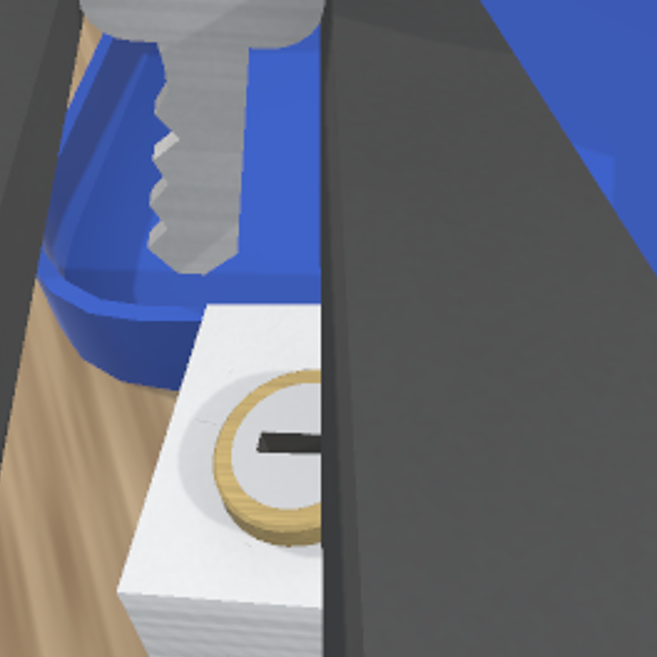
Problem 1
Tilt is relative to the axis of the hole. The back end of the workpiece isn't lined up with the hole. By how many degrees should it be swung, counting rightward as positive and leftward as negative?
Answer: -17°
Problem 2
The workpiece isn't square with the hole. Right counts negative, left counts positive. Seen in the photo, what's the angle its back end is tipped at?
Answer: -17°
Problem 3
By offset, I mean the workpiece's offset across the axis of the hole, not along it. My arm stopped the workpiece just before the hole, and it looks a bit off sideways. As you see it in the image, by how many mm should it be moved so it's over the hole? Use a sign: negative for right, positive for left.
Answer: -3.4 mm
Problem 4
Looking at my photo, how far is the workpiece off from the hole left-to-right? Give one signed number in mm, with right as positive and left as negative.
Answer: -3.4 mm
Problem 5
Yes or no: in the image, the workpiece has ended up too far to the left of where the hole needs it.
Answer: Yes
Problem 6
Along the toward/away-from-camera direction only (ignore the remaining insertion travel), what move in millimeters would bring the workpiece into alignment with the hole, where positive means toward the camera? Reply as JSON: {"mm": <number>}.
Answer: {"mm": 1.7}
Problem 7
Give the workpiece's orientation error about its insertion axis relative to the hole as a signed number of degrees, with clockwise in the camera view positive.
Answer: -12°
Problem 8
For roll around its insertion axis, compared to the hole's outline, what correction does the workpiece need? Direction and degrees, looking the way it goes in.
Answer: Clockwise 12°
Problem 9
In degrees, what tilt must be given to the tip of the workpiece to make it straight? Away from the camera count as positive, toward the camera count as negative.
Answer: -7°
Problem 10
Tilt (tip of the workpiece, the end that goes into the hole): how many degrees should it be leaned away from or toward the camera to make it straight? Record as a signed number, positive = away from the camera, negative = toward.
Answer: -7°
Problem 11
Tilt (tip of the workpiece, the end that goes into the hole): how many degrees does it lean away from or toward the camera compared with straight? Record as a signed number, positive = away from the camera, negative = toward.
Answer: 7°
